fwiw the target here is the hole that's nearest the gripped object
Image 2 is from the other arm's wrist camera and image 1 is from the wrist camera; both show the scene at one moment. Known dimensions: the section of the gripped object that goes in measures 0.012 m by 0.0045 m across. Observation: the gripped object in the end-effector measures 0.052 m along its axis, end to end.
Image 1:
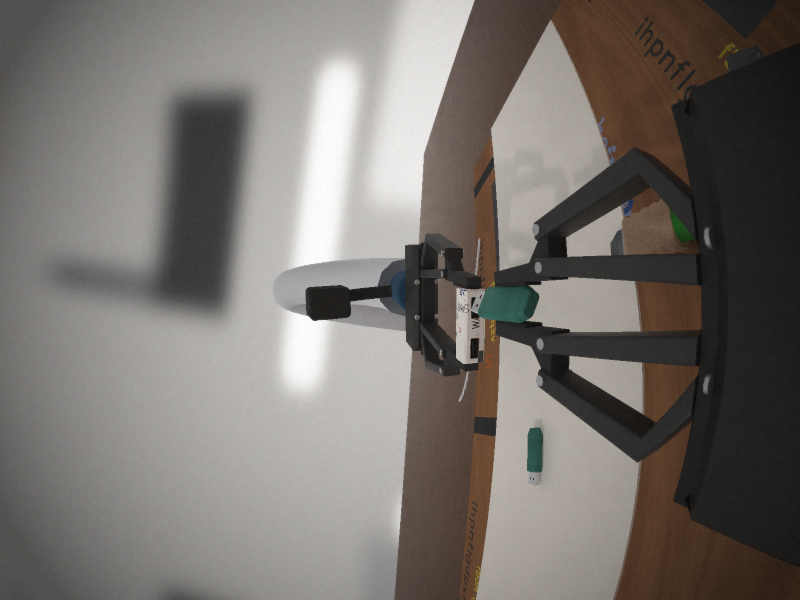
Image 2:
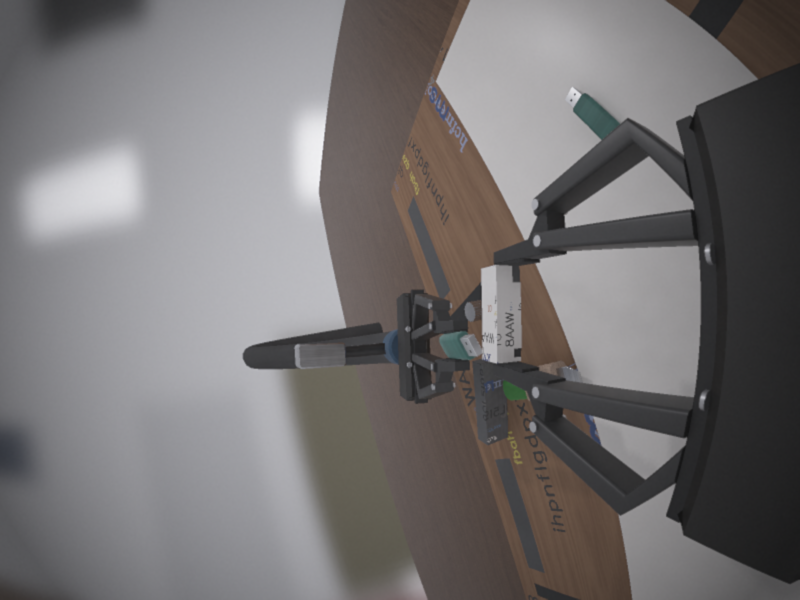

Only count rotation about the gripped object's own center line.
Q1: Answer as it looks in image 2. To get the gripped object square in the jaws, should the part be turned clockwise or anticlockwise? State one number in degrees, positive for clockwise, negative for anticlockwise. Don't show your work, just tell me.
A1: 27

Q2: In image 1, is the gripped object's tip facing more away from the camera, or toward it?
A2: Away
